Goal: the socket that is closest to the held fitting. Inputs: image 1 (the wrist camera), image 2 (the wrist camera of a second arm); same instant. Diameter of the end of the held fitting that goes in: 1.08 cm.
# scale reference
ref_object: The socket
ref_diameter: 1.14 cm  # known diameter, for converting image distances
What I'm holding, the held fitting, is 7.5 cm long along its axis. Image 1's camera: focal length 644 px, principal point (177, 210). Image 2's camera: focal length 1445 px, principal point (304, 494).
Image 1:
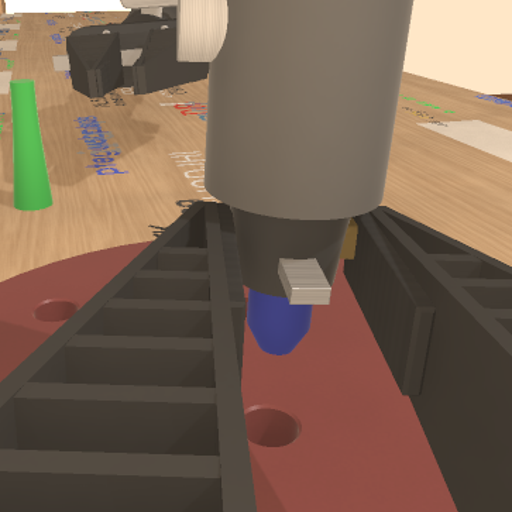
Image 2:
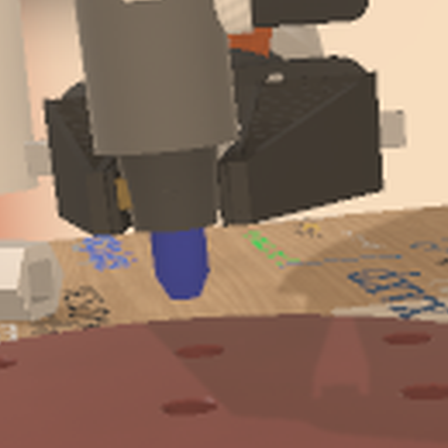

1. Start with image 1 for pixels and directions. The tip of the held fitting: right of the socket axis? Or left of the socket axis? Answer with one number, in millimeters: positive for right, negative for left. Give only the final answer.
0.5
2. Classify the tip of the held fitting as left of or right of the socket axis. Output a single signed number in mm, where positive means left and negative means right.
-0.5
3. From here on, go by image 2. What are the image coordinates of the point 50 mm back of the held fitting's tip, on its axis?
(153, 33)
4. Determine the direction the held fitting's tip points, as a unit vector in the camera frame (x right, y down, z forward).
[0.09, 0.94, 0.31]
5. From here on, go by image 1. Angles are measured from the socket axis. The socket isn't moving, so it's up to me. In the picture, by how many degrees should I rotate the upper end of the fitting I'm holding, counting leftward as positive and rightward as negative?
2°
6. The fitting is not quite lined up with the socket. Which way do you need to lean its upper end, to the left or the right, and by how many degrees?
To the left, 2°
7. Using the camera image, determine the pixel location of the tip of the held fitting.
(275, 345)
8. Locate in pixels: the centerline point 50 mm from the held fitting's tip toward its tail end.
(304, 52)
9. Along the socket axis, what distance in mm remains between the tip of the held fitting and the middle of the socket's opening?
21.1 mm
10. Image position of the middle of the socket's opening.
(269, 424)
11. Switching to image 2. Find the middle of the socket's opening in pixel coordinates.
(190, 406)
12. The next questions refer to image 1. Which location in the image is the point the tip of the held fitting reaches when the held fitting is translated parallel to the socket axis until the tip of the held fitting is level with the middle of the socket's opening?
(270, 442)
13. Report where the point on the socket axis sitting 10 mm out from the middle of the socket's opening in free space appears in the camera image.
(271, 381)
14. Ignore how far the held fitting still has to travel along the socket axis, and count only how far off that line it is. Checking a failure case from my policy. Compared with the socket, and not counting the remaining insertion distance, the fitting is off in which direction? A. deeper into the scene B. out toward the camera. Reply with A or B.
B
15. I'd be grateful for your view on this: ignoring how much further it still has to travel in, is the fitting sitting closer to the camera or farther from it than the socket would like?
closer
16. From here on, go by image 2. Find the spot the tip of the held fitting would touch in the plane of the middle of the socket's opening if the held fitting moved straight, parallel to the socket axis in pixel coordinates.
(194, 399)
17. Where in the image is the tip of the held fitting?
(185, 297)
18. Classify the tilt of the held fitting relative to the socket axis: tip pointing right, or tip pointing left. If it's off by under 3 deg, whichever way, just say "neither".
neither
